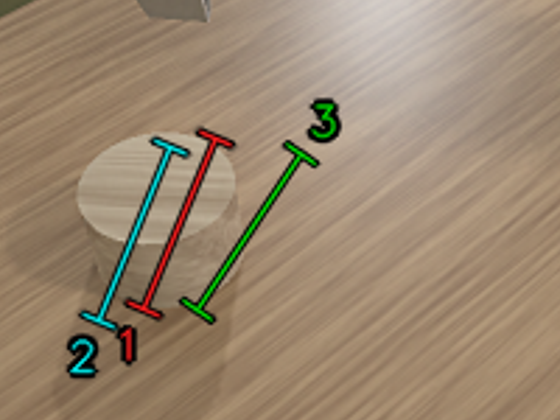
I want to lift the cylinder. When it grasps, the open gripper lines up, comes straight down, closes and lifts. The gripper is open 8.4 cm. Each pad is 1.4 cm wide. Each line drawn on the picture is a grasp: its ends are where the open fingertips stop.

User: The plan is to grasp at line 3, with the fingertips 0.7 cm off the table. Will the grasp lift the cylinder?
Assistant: No
